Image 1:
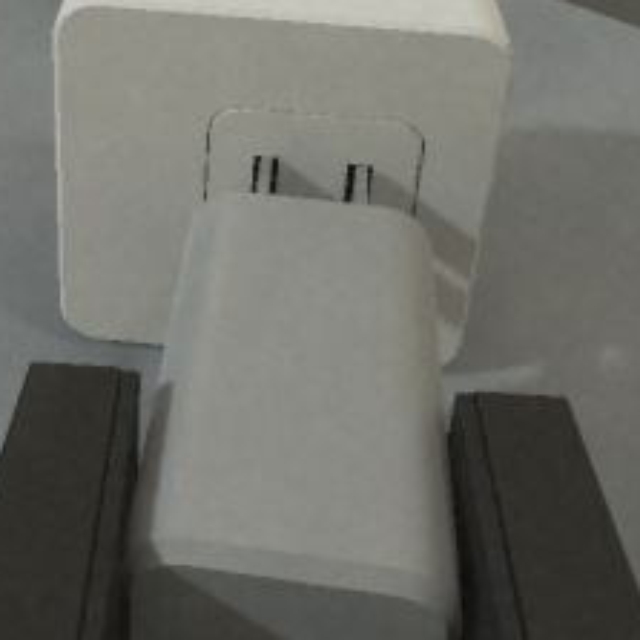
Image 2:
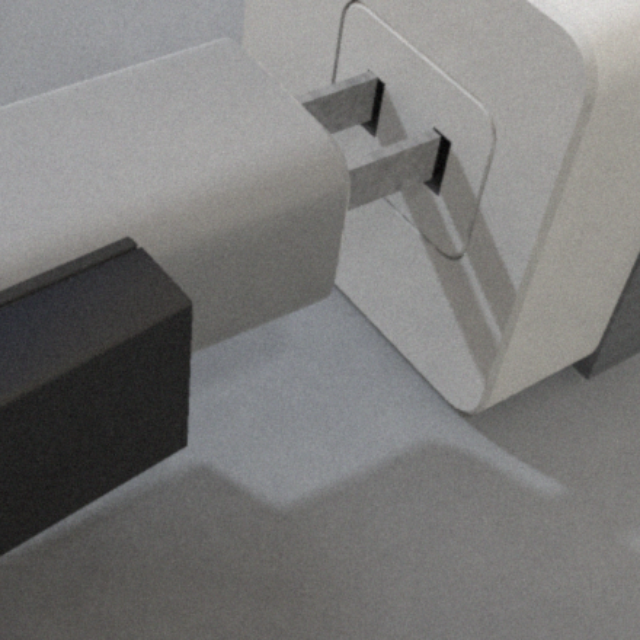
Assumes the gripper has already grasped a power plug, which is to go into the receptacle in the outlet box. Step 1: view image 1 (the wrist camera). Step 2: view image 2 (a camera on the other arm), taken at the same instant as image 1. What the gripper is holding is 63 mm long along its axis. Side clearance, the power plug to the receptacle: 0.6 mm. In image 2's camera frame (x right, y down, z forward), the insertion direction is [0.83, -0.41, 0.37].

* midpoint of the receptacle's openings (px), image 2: (403, 132)
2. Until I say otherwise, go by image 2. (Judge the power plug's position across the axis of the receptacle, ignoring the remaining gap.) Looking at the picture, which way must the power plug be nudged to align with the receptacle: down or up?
Down
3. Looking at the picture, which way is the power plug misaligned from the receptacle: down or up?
Up
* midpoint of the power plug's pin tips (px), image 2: (402, 123)
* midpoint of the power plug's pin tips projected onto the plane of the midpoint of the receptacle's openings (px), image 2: (405, 122)
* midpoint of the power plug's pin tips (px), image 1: (312, 177)
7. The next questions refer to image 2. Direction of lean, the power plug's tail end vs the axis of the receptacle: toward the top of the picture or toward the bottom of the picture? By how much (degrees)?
1° up
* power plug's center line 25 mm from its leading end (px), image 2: (226, 187)
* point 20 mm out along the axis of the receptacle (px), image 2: (268, 186)
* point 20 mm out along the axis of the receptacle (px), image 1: (310, 291)
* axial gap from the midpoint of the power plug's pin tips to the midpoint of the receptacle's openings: 0 mm
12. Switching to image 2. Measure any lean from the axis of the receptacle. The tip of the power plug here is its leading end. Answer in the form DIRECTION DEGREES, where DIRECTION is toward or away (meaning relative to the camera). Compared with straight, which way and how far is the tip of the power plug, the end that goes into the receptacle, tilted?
toward 2
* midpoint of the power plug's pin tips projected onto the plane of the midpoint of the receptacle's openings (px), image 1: (312, 175)
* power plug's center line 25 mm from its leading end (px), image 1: (303, 315)
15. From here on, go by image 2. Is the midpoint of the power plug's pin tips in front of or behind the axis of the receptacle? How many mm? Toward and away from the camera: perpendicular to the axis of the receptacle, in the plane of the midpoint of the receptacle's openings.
1 mm in front
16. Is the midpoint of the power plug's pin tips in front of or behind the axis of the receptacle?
in front
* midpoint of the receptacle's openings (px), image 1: (310, 184)
